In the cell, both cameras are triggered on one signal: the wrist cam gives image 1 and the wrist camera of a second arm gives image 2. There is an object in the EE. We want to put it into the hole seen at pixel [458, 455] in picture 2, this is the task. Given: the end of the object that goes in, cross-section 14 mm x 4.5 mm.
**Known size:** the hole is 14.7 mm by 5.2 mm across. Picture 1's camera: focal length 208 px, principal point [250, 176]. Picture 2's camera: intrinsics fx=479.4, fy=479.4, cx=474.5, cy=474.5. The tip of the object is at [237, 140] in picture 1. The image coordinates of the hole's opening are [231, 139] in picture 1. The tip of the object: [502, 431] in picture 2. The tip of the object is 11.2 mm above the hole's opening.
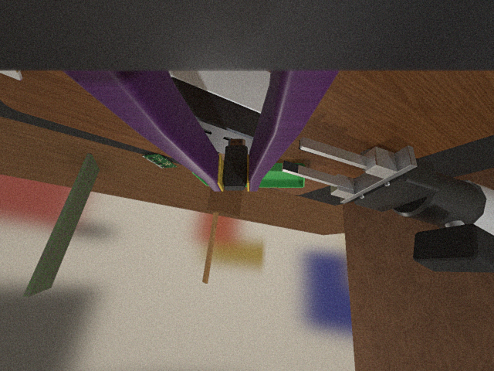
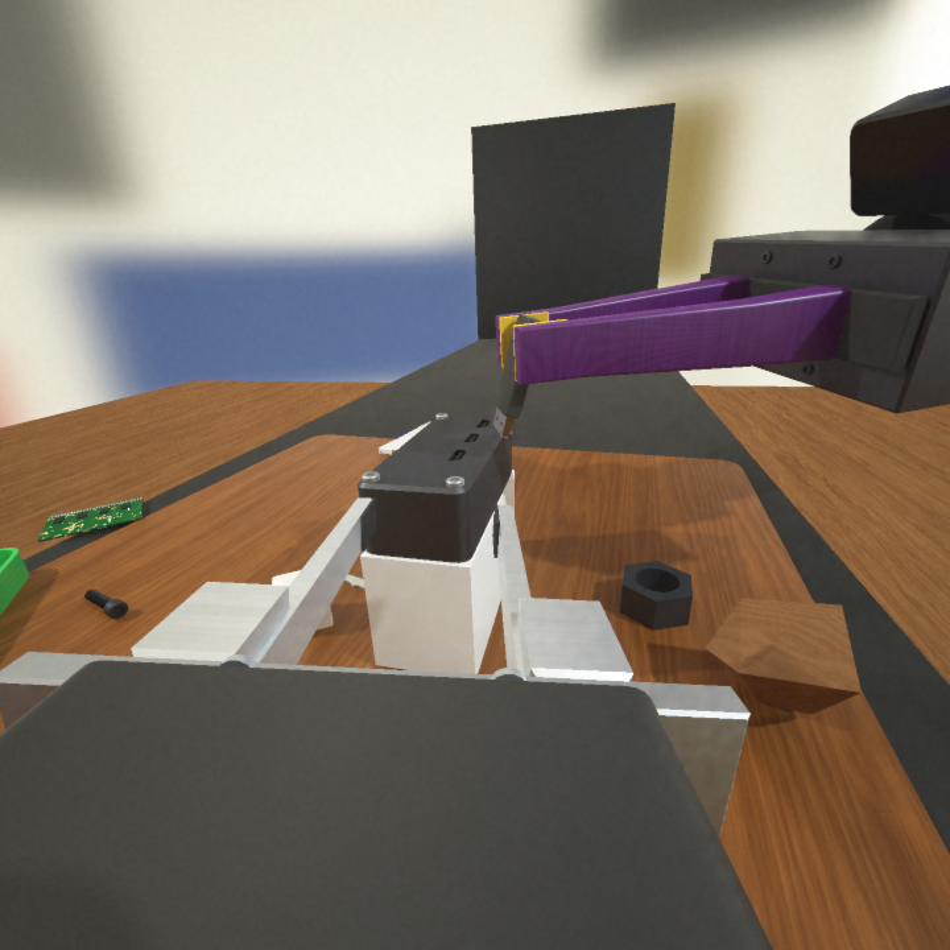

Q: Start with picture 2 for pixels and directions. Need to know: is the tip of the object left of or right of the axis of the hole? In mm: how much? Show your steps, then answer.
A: Tip at [502, 431], hole at [458, 455]
Gap along the axis ≈ 11.2 mm
Pushed straight in, it lands at [502, 456]
Its miss has a component of 44.4 px right
Scale that way ≈ 2.32 px/mm
Offset = 44.4 / 2.32 = 19.1 mm
Answer: right, 19.1 mm
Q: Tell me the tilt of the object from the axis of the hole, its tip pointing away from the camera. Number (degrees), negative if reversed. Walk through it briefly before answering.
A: If it were straight, the object would be seen about 74° from end-on
It's seen about 72° from end-on
Its rear end leans 74 - 72 = 2° towards the camera, so its tip points away from the camera
Answer: 2
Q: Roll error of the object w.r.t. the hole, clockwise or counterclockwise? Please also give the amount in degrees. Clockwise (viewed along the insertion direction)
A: counterclockwise, 27°
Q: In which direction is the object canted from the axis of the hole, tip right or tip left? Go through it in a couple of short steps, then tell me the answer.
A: Tip at [502, 431]
30 mm back along its center line: [519, 360]
If it were straight, that would be at [500, 358]
The difference has a component of 18.5 px right
At about 2.53 px/mm, that's 18.5 / 2.53 = 7.3 mm
Its rear end leans asin(7.3 / 30) = 14° that way, so its tip points left
Answer: left
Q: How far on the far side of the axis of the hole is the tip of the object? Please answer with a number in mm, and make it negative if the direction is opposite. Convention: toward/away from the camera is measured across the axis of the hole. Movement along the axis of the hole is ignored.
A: -3.8
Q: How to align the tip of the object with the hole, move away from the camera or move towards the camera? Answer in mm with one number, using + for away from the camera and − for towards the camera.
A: 3.8
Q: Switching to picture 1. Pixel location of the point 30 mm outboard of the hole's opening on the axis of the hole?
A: [226, 169]
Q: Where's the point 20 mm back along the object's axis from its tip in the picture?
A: [236, 158]
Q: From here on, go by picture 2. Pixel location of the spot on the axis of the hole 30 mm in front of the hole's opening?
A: [454, 386]
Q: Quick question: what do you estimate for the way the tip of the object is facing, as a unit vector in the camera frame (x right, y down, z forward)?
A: [-0.21, 0.89, 0.40]
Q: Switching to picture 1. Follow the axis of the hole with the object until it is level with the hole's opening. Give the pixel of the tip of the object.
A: [238, 128]
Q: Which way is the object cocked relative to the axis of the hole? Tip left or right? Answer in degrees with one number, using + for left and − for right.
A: 3
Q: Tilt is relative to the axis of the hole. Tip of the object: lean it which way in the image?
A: Right
